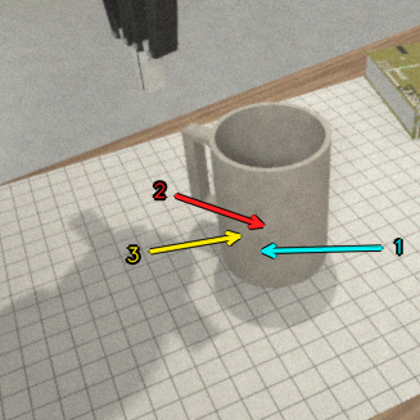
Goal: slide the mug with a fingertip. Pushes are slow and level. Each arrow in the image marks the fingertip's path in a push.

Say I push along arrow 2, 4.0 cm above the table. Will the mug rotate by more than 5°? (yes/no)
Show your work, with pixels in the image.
The push goes from [176, 196] to [261, 225].
In the image, it goes mostly right.
The center of mass is at [264, 199].
The push's line passes below the center of mass.
Pushing right, below the center of mass, turns it counterclockwise.
Answer: yes
